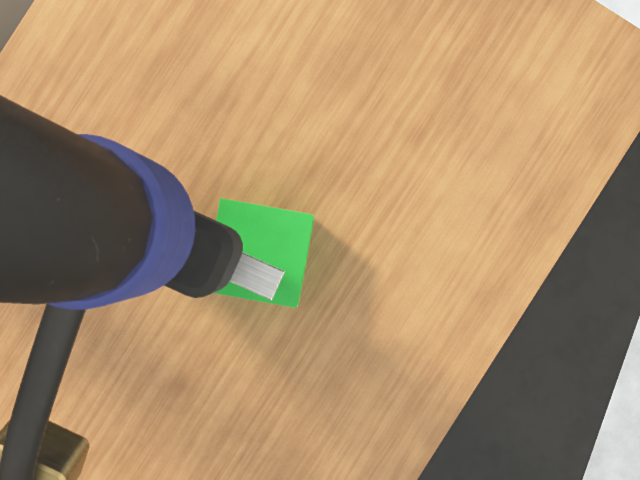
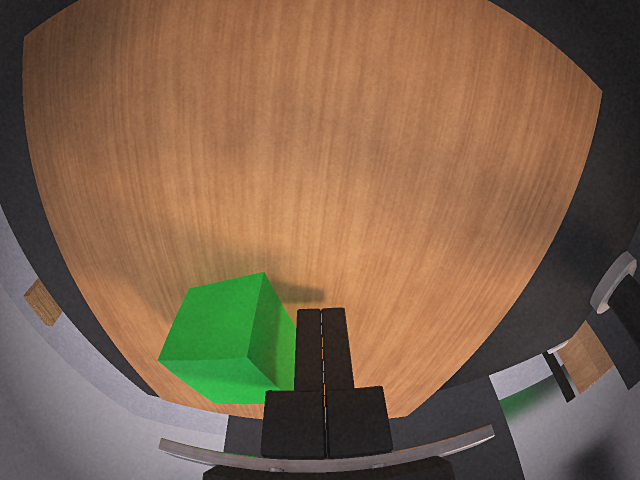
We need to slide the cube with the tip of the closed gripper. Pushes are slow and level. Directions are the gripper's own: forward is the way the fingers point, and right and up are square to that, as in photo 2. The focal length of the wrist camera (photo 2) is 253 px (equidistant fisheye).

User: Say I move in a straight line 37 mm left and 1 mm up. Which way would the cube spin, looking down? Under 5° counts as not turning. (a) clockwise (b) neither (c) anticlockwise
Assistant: c
